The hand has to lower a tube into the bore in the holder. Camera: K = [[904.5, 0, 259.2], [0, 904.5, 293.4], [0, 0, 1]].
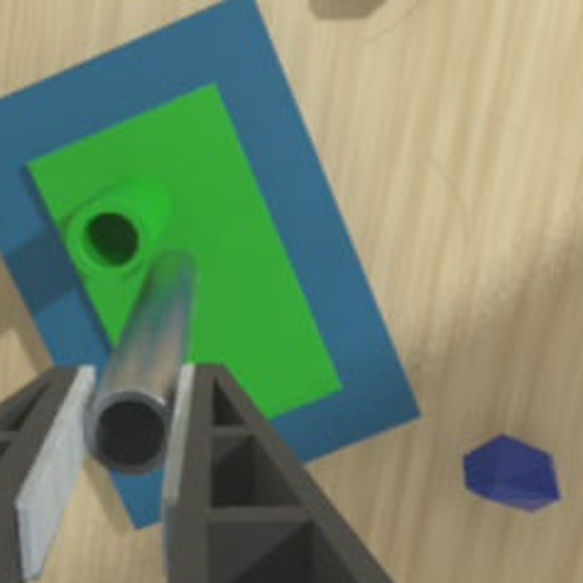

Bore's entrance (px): (109, 241)
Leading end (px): (173, 273)
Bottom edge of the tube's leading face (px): (174, 299)
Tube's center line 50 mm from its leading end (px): (154, 344)
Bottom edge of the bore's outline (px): (110, 268)
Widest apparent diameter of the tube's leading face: 53 px
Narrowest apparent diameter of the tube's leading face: 51 px
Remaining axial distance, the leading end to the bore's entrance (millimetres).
Hard to tell when looking along the axis: roughly 0 to 17 mm. A side view would settle it.
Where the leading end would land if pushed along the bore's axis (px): (174, 272)
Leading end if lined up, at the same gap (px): (108, 242)
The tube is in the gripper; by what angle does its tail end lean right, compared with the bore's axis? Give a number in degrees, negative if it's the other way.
0
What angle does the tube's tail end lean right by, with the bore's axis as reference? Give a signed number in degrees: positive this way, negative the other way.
0
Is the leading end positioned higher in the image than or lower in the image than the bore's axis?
Lower
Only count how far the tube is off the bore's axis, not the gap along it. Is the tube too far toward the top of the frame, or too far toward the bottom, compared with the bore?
Too far toward the bottom
